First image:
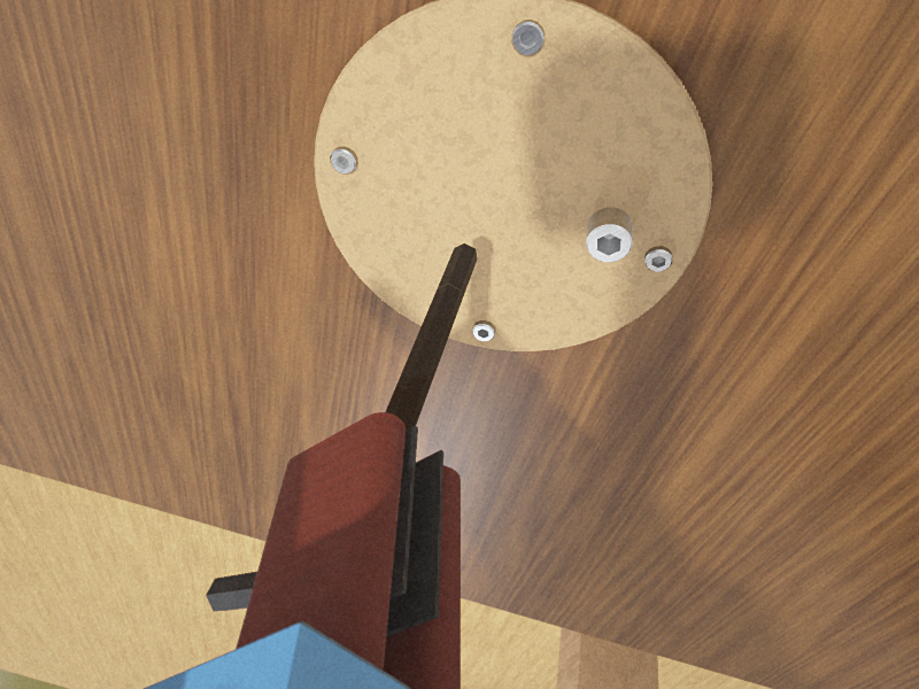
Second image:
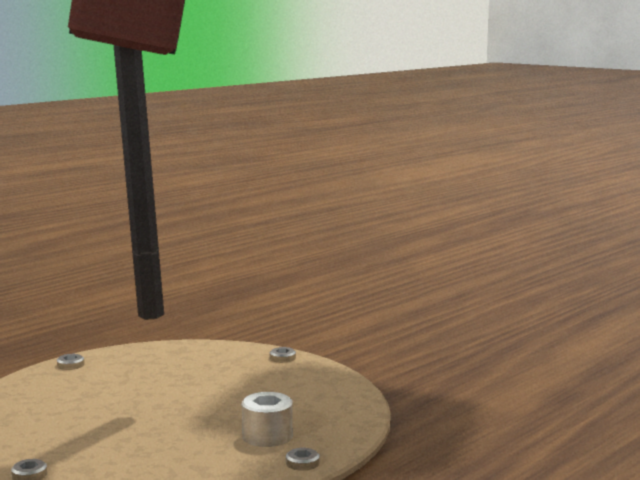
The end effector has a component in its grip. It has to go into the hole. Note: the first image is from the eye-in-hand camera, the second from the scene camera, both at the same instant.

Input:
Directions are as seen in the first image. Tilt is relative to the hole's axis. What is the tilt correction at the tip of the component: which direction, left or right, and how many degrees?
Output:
Left, 3°
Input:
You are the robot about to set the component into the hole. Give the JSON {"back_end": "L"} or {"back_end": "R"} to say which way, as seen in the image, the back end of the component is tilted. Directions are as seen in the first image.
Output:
{"back_end": "L"}
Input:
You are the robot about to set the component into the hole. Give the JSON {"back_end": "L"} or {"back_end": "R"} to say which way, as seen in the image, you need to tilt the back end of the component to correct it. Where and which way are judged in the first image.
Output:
{"back_end": "R"}
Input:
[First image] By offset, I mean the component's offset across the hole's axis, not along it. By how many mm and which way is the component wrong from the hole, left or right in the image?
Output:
30.8 mm left
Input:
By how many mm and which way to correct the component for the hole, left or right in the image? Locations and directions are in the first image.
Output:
30.8 mm right
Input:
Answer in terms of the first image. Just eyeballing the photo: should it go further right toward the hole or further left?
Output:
It should go further right.
